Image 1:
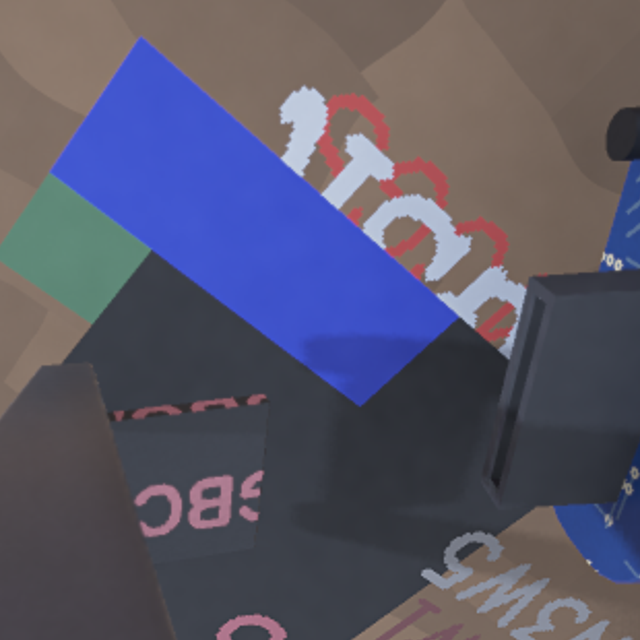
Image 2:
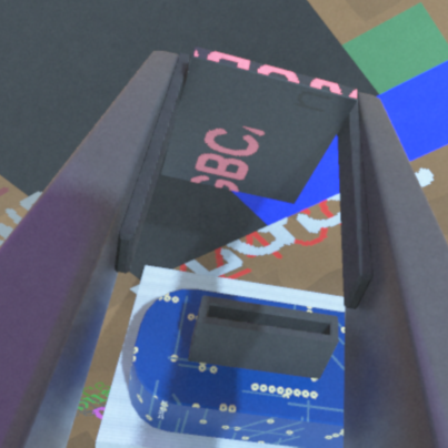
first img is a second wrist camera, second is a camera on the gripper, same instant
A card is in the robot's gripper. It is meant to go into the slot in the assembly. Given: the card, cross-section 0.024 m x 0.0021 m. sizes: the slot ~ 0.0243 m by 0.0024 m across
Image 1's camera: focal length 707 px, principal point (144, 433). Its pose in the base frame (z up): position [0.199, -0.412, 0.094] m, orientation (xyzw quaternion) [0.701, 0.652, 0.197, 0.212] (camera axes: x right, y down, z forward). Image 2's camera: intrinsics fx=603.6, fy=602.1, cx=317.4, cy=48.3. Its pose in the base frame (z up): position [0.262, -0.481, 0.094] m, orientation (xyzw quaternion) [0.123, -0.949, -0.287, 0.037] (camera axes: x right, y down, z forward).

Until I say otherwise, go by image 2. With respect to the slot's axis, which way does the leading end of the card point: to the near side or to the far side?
Far side
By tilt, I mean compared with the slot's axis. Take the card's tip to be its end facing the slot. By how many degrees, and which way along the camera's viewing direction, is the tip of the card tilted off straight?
11.7° away from the camera
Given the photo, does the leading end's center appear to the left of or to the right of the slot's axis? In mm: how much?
Left, 14.7 mm
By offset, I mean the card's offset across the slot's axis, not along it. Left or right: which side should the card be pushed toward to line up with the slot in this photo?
right
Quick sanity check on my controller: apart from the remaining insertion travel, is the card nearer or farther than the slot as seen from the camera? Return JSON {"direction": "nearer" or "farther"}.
{"direction": "farther"}
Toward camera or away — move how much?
4.4 mm toward the camera.
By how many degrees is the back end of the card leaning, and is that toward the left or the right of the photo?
5.8°, toward the right.
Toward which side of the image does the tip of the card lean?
Left
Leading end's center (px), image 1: (259, 475)
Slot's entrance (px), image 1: (513, 400)
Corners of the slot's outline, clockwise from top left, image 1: (533, 295), (543, 305), (496, 491), (488, 479)
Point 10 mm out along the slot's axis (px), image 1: (424, 406)
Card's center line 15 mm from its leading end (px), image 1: (150, 490)
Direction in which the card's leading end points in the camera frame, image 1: [0.98, -0.12, 0.18]
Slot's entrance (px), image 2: (270, 319)
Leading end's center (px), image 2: (229, 185)
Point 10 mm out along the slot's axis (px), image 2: (281, 289)
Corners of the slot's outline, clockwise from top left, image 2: (209, 304), (330, 322), (330, 333), (207, 315)
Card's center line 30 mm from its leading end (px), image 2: (274, 81)
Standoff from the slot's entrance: 27.5 mm
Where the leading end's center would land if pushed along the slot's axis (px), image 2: (205, 278)
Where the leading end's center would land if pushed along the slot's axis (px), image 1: (468, 463)
